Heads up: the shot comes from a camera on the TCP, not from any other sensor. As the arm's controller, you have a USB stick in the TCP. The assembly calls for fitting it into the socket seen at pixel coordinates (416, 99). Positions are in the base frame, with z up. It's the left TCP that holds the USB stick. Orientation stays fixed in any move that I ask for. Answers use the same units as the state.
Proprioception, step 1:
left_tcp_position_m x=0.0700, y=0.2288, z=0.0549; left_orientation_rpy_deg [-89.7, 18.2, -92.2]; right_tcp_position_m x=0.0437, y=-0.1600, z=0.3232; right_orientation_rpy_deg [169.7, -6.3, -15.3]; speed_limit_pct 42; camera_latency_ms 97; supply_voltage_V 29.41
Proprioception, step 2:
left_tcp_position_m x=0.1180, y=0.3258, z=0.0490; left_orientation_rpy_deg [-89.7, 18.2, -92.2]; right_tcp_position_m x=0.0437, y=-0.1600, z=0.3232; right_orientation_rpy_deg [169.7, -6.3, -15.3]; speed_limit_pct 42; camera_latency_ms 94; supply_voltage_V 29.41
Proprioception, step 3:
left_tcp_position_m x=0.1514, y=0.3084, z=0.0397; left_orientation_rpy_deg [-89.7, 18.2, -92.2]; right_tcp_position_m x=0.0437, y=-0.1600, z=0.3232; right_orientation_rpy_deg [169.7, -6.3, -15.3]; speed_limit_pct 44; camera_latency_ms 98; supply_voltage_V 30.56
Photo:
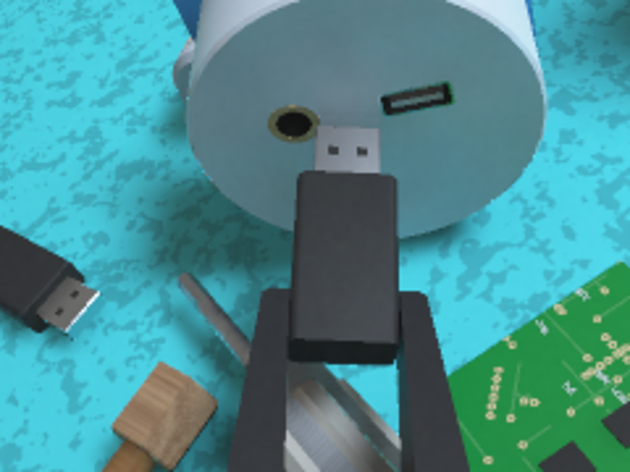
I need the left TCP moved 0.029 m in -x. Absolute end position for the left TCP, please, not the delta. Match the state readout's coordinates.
x=0.1224, y=0.3084, z=0.0397
